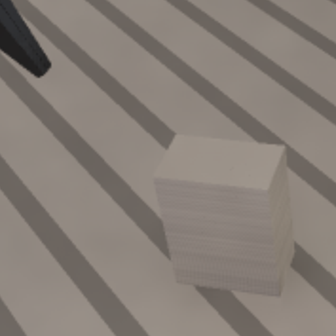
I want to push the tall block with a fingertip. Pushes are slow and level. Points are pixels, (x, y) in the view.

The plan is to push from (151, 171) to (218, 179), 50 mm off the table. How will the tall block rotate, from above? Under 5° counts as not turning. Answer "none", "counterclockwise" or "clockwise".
clockwise
